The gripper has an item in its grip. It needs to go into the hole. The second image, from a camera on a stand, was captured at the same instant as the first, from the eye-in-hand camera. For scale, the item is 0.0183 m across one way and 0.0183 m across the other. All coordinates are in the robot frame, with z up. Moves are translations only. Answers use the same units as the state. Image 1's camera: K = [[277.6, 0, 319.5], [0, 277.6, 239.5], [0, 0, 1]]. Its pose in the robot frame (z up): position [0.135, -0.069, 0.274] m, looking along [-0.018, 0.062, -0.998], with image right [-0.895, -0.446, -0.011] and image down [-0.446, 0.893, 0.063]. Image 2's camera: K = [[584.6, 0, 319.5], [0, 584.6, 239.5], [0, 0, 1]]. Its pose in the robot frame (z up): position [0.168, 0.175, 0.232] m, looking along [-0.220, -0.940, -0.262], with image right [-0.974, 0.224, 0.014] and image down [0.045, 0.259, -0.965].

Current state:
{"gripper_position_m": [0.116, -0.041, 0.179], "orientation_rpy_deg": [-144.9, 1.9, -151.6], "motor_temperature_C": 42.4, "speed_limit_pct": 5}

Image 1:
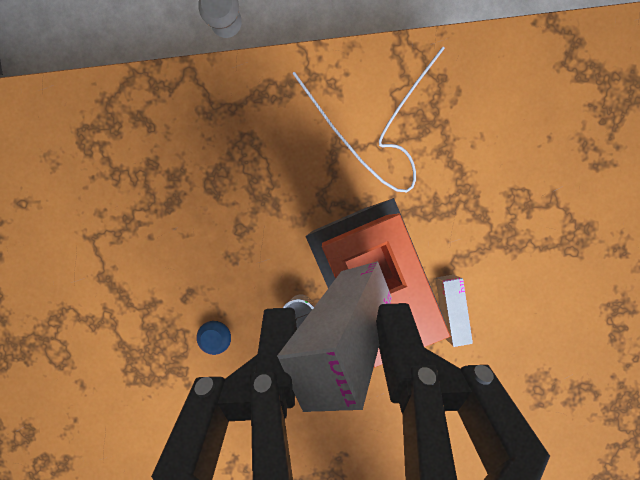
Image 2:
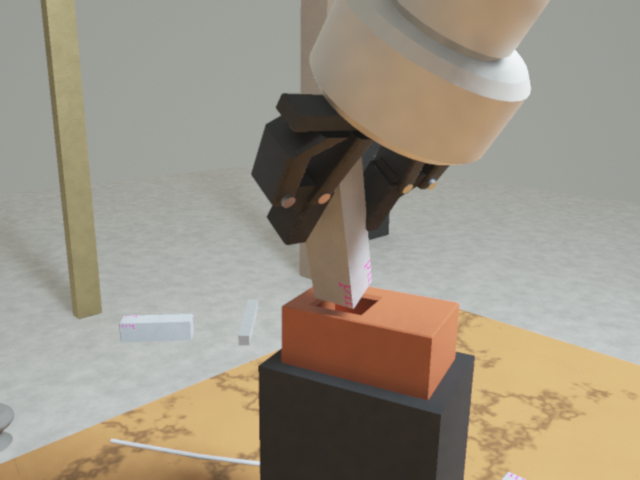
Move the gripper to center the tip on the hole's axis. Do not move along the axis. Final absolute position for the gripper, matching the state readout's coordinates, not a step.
[0.113, -0.046, 0.179]

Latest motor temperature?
42.4 C
